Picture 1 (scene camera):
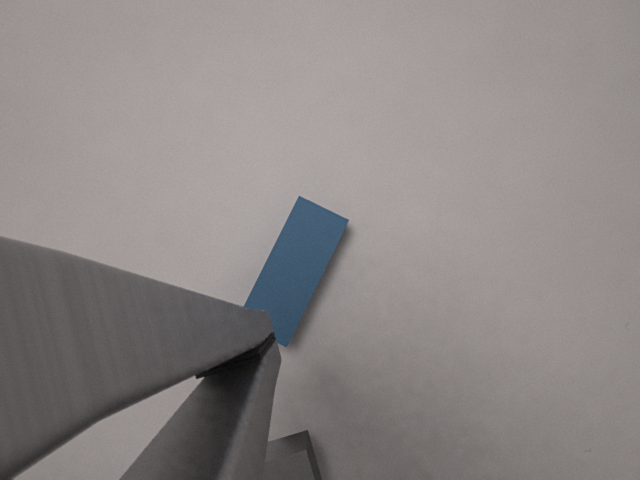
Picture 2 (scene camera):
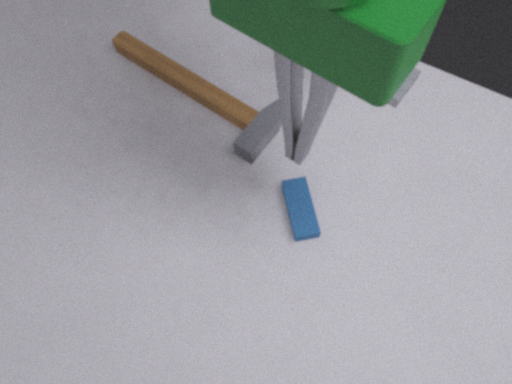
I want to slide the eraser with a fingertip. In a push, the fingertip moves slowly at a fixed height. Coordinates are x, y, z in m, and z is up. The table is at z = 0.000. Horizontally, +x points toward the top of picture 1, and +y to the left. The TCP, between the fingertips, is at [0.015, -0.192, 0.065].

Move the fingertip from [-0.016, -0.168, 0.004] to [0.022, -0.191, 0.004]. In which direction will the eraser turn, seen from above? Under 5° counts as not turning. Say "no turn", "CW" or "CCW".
no turn
